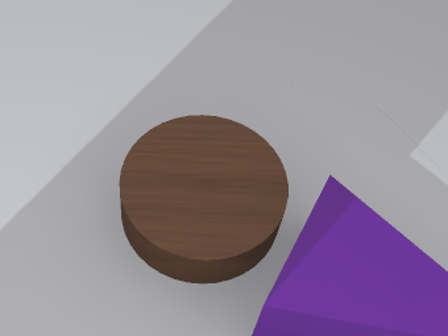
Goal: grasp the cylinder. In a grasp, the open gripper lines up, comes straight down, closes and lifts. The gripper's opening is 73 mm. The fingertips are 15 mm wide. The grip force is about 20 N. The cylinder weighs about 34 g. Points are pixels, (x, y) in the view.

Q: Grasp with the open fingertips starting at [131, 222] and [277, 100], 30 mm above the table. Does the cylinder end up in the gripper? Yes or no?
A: No
